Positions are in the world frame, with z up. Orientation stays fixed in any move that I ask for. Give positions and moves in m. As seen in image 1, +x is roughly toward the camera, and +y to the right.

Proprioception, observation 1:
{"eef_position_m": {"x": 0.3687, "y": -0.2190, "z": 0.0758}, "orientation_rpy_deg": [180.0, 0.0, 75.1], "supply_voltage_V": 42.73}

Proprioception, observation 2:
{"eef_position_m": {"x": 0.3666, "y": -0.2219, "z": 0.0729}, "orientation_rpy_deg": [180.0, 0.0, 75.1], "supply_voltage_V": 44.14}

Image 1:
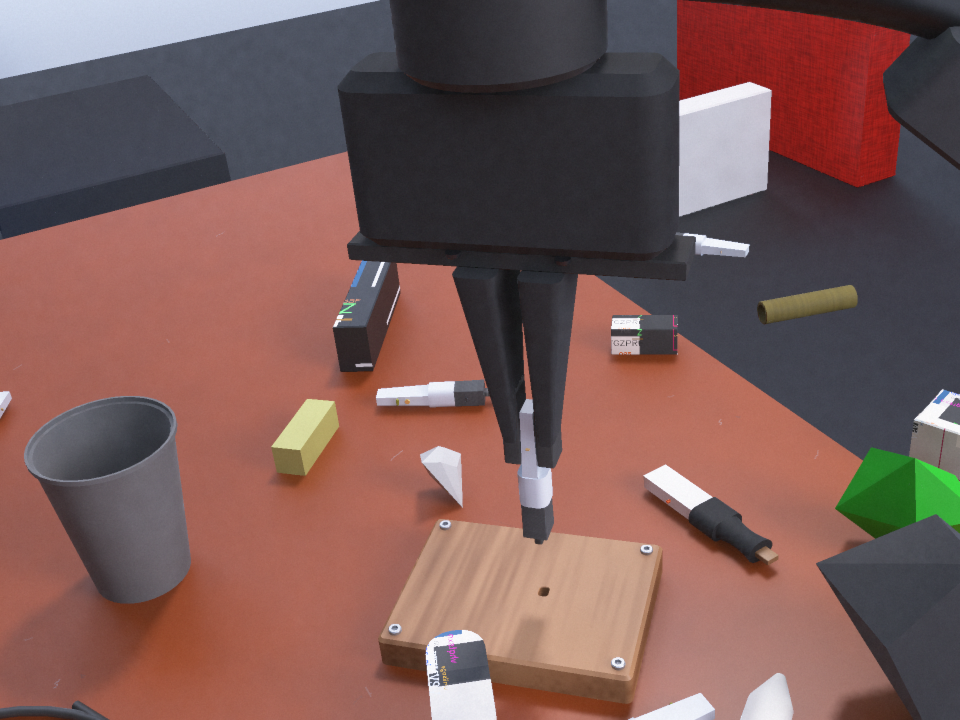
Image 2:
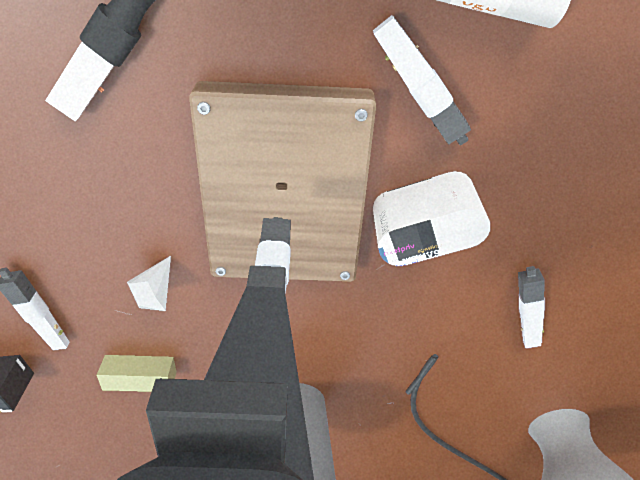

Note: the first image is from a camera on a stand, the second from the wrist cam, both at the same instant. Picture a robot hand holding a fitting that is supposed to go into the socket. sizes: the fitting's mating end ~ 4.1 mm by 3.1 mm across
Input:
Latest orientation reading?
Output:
[180.0, 0.0, 75.1]

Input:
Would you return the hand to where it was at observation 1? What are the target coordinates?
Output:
{"x": 0.3687, "y": -0.2190, "z": 0.0758}

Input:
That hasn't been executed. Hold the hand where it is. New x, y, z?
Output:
{"x": 0.3666, "y": -0.2219, "z": 0.0729}

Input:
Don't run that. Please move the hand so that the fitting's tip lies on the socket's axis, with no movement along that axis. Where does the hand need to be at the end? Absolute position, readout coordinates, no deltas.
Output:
{"x": 0.3666, "y": -0.2219, "z": 0.0729}
